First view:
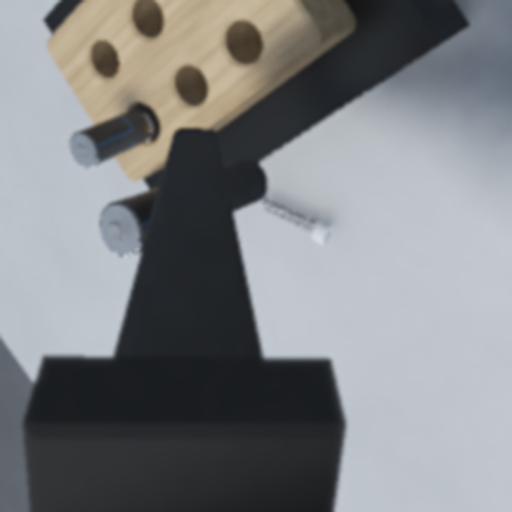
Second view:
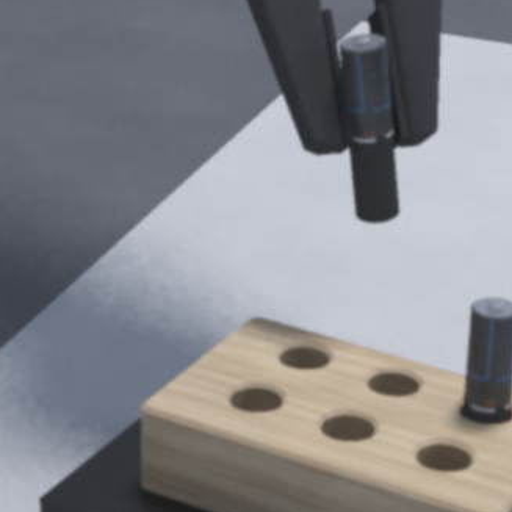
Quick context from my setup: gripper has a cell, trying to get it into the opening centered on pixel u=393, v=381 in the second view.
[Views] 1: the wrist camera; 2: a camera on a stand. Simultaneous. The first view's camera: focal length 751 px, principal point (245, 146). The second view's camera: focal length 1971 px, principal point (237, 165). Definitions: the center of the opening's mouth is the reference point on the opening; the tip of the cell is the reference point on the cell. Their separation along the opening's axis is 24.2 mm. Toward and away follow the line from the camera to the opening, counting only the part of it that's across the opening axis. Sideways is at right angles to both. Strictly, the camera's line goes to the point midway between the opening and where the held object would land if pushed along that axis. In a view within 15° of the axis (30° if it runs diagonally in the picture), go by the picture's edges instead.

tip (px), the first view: (249, 180)
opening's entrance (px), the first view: (189, 86)
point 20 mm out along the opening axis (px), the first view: (141, 105)
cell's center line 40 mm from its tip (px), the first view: (133, 224)
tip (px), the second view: (377, 213)
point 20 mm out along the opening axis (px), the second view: (398, 301)
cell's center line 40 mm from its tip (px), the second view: (363, 58)
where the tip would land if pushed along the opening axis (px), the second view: (372, 305)
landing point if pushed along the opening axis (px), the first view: (301, 148)
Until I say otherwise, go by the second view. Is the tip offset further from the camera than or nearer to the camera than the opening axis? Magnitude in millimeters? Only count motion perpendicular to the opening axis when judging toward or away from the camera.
further, 36.4 mm
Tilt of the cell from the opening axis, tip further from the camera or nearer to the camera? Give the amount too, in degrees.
further, 4°
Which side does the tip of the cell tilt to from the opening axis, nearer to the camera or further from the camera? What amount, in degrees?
further, 4°
